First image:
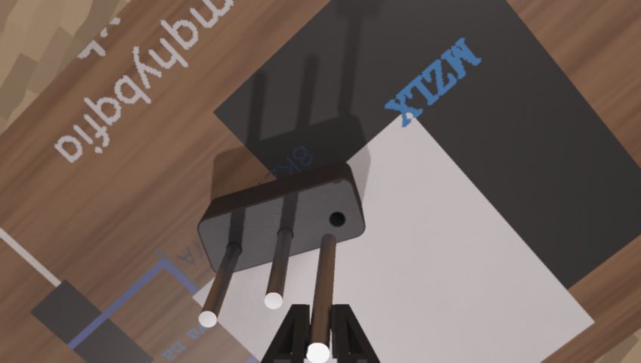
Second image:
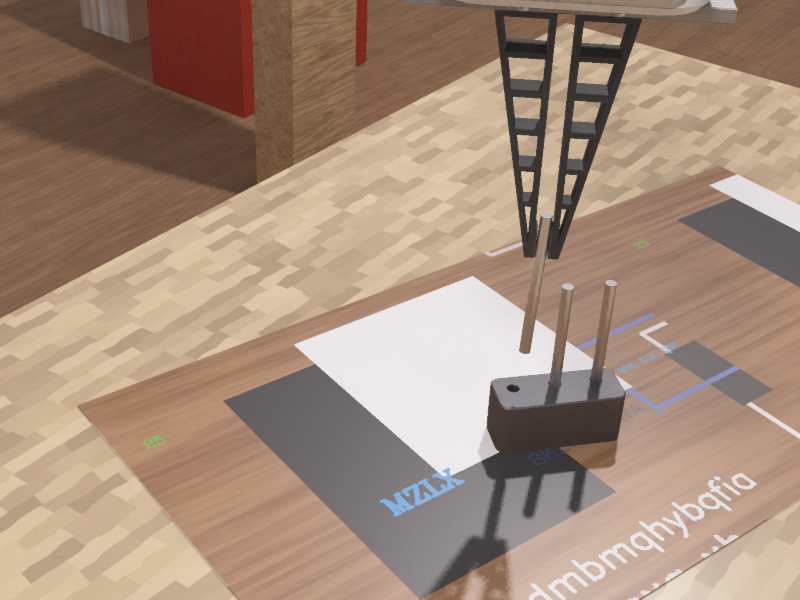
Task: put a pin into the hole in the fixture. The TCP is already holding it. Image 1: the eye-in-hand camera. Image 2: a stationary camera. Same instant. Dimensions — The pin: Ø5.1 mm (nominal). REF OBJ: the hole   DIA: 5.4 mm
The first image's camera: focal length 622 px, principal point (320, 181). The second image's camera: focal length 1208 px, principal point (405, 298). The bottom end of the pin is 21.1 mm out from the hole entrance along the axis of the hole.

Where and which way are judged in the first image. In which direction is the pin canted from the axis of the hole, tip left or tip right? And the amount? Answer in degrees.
Right, 2°

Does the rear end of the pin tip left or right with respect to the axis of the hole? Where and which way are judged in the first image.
Left

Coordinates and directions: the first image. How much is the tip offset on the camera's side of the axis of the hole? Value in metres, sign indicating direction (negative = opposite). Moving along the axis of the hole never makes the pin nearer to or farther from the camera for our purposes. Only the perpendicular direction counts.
0.0001

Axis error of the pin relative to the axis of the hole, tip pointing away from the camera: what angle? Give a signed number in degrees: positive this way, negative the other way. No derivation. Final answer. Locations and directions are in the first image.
0

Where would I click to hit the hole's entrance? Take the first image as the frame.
(337, 219)

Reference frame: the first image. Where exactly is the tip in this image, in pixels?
(328, 240)

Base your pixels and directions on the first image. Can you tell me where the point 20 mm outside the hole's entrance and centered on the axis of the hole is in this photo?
(338, 239)

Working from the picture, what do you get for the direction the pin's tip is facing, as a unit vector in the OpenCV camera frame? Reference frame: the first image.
[0.05, -0.27, 0.96]

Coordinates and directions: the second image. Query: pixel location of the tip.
(524, 350)

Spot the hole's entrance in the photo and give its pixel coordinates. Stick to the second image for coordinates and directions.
(513, 388)

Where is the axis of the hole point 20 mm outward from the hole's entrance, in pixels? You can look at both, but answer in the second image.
(517, 352)

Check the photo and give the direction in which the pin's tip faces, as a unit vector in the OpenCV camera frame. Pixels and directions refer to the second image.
[-0.08, 0.83, 0.55]

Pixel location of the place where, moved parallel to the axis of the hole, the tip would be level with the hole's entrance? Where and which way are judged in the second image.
(520, 388)

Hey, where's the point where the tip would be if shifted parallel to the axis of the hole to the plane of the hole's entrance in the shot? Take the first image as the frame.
(328, 219)
